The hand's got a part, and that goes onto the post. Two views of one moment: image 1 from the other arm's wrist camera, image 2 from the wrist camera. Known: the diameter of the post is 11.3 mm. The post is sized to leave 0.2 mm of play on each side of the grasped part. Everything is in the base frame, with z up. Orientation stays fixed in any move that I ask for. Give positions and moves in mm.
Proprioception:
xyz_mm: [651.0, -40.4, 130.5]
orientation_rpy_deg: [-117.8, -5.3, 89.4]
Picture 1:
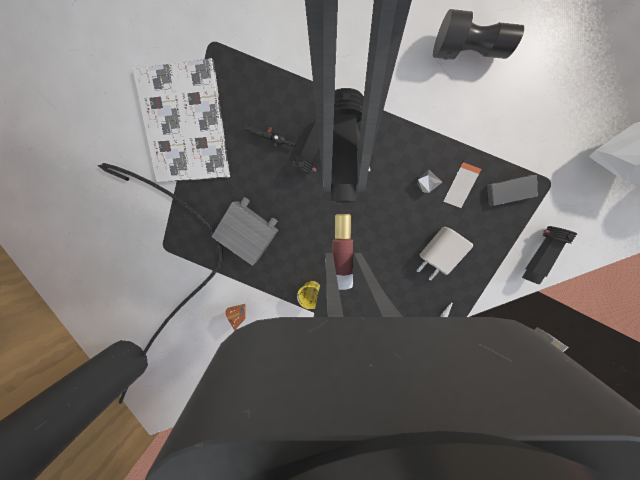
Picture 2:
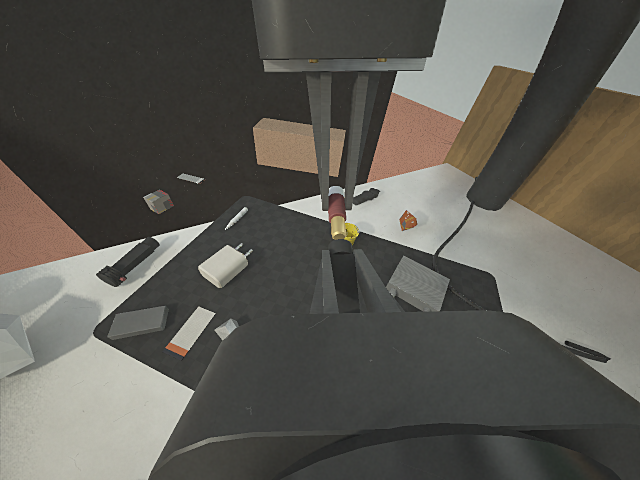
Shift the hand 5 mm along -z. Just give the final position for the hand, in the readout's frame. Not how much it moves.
[651.0, -40.4, 125.5]
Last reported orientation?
[-117.8, -5.3, 89.4]
